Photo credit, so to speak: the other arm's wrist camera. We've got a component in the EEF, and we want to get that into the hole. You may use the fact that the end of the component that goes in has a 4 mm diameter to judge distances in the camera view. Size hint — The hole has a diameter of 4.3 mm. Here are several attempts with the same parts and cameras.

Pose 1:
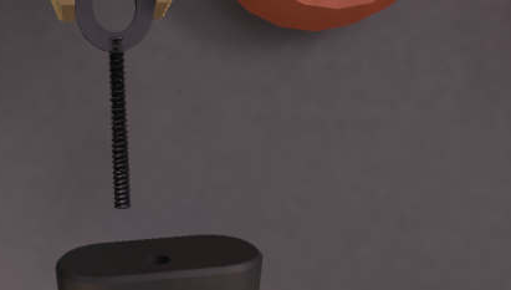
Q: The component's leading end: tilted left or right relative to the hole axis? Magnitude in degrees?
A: 0 degrees

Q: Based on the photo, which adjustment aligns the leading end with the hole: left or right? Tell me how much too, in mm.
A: right, 6.6 mm

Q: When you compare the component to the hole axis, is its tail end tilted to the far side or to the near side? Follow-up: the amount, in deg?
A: 0 degrees
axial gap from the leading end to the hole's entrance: 0.1 mm

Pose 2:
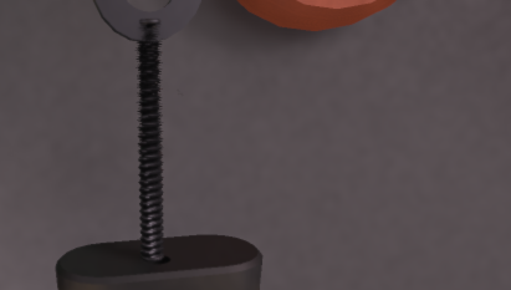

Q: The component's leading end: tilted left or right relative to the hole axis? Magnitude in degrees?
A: 0 degrees

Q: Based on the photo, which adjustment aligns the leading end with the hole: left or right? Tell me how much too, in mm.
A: right, 0.9 mm

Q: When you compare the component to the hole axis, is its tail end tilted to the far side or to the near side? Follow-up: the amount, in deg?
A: far side, 1 degree
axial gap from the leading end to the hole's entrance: 0.2 mm

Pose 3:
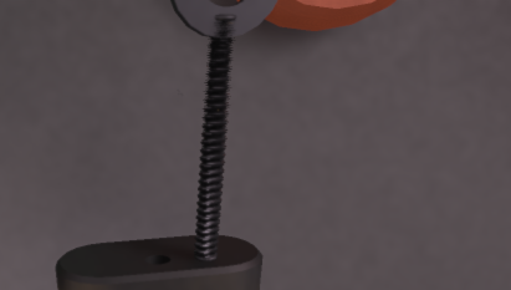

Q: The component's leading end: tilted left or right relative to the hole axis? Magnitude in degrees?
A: left, 2 degrees

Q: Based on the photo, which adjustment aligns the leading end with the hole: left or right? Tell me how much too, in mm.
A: left, 7.9 mm

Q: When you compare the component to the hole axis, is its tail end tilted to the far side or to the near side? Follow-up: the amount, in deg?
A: near side, 1 degree
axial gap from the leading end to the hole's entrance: 0.2 mm

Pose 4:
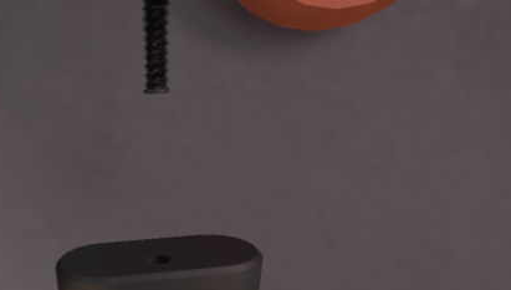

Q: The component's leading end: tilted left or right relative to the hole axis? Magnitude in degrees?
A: 0 degrees

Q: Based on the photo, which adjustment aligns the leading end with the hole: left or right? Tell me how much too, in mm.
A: 0.0 mm

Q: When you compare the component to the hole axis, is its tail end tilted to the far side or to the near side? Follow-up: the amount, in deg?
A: 0 degrees
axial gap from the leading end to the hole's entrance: 25.4 mm

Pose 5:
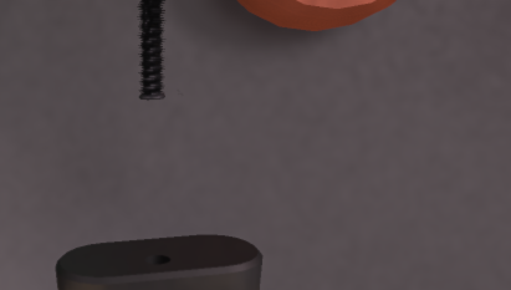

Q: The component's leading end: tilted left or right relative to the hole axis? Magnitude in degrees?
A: 0 degrees

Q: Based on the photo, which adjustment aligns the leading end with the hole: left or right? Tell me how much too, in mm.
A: right, 0.7 mm

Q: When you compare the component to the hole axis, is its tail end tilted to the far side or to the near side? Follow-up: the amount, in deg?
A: near side, 2 degrees
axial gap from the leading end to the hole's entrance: 24.6 mm

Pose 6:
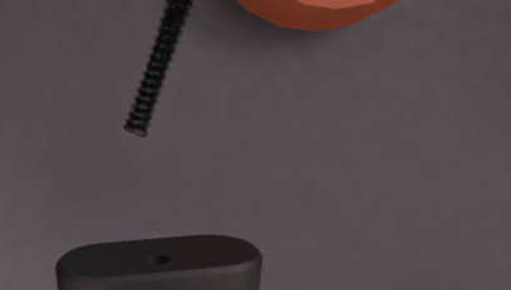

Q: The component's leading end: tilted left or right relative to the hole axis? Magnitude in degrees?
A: left, 22 degrees

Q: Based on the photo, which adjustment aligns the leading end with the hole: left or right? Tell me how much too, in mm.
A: right, 3.3 mm

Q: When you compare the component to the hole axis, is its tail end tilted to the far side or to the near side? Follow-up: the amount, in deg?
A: near side, 1 degree
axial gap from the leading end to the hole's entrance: 20.1 mm

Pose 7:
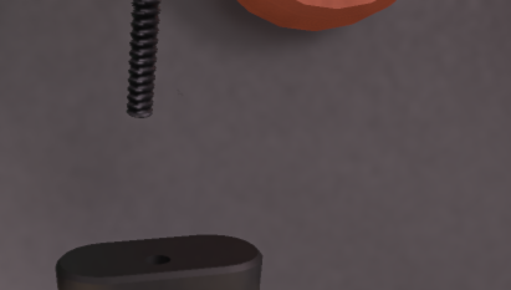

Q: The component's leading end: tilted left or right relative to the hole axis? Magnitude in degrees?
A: left, 5 degrees

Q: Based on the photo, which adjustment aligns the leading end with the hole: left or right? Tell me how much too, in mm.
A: right, 2.5 mm

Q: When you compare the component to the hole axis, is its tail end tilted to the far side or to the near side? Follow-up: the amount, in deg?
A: near side, 14 degrees
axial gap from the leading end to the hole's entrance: 22.7 mm

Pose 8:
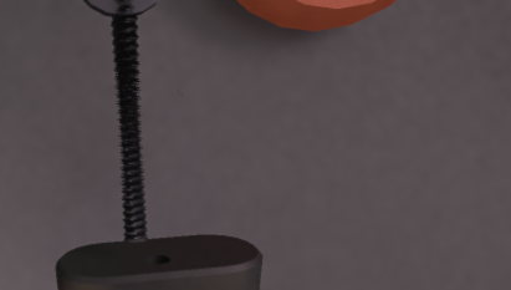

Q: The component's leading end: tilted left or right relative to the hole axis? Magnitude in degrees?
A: right, 2 degrees

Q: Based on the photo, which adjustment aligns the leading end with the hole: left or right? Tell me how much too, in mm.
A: right, 3.5 mm

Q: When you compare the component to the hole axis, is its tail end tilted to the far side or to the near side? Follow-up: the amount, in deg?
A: far side, 6 degrees
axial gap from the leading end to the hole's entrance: 3.7 mm
